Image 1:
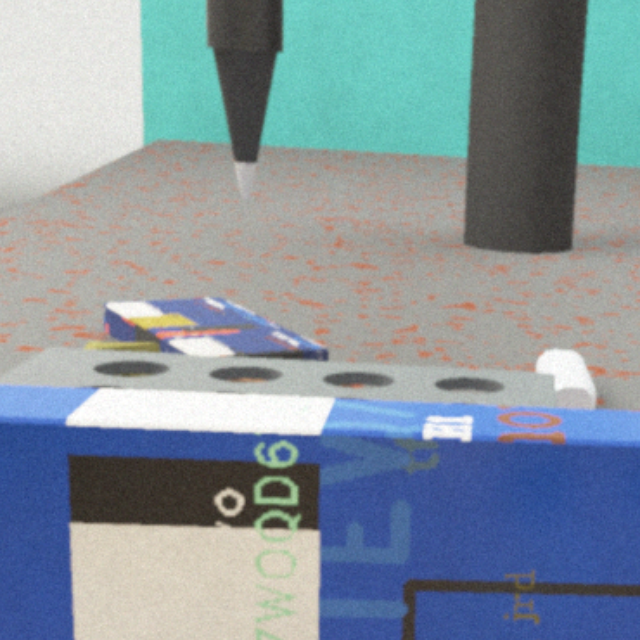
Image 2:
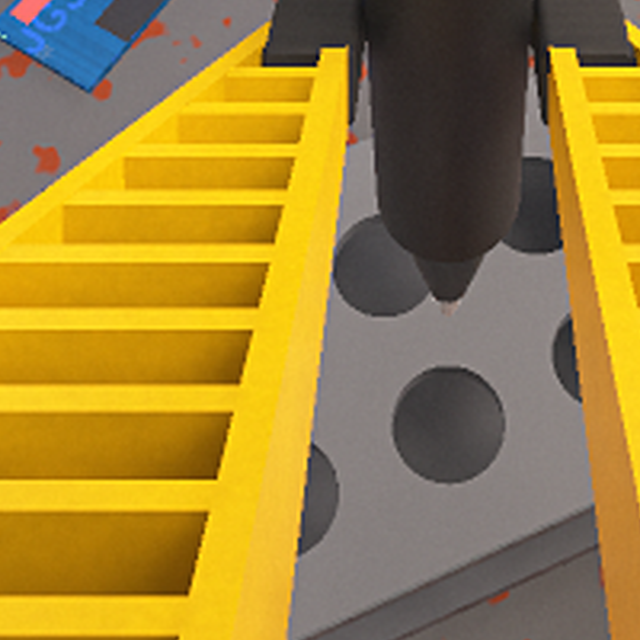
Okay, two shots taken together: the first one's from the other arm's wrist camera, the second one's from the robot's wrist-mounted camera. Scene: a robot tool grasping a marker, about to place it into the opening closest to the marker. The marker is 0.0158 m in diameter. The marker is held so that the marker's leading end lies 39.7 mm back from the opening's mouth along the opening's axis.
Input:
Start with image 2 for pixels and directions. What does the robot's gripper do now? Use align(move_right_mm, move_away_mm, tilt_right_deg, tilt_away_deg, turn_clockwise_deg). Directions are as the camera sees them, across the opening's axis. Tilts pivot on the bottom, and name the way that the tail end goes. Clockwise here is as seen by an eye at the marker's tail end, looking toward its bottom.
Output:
align(0.0, 0.1, 0, 0, 0)
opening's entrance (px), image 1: (246, 374)
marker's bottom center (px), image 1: (245, 198)
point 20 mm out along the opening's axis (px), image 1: (245, 287)
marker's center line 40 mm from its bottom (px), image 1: (244, 9)
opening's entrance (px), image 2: (448, 423)
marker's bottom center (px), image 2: (448, 310)
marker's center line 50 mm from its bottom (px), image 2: (448, 111)
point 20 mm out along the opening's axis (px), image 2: (448, 369)
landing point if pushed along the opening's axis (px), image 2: (448, 424)
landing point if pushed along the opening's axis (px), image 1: (246, 374)
